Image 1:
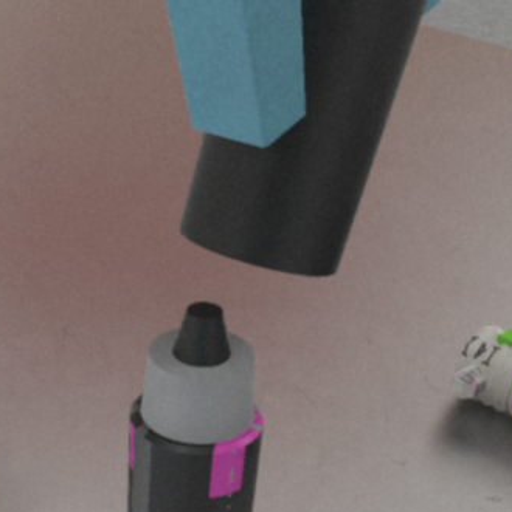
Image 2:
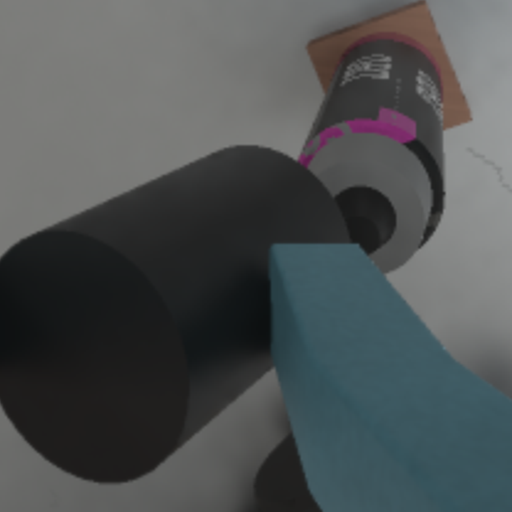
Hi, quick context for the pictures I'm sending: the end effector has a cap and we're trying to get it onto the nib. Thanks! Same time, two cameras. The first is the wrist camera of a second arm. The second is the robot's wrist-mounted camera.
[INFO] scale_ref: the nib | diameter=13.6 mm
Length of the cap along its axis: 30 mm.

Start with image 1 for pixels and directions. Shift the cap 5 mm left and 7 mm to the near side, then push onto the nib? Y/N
No. Tilt the cap's tail end 11 deg left and 14 deg to the near side, pivoting on its leading end. Then make that move, and slide it straight on.
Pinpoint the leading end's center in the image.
[256, 251]
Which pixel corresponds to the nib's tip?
[204, 310]
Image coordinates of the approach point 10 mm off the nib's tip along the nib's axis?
[211, 225]
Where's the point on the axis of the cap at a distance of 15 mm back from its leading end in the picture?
[296, 117]
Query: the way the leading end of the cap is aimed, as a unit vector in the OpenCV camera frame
[-0.23, 0.89, 0.40]
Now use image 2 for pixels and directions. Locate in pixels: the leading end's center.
[259, 241]
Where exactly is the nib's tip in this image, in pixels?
[358, 236]
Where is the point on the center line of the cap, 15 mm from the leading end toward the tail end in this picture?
[179, 291]
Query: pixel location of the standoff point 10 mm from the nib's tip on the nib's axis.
[351, 274]
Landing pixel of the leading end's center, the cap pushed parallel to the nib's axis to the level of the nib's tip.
[265, 227]
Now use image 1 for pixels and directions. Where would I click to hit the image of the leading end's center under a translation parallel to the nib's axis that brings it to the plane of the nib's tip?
[253, 284]
